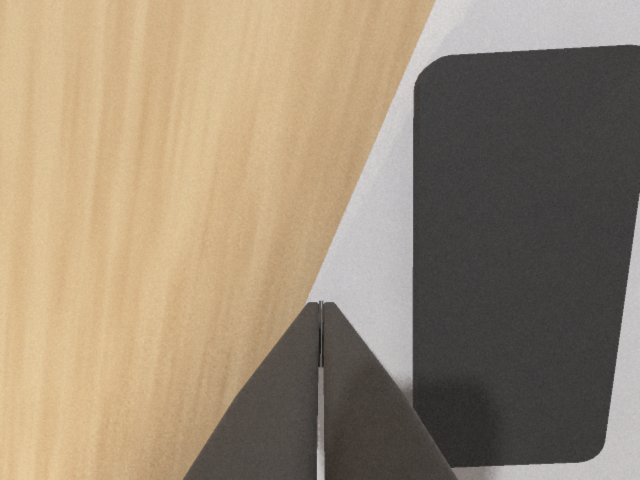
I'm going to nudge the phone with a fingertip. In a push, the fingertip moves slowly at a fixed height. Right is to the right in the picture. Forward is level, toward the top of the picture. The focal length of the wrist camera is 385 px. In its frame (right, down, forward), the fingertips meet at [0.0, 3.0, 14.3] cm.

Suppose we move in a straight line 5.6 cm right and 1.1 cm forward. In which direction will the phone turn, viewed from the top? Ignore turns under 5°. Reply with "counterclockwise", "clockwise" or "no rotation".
no rotation
